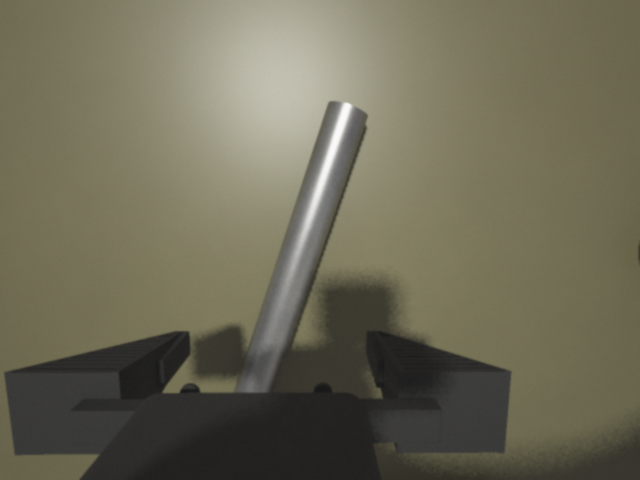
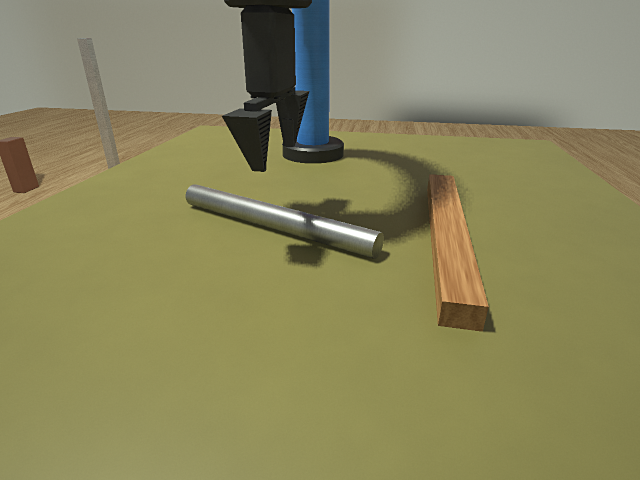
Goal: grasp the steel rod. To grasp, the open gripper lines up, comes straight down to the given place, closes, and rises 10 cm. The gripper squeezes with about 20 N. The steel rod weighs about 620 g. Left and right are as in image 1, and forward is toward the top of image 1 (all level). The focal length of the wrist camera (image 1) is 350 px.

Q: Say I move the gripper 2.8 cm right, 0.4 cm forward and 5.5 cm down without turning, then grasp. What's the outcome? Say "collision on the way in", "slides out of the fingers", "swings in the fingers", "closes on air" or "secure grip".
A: collision on the way in
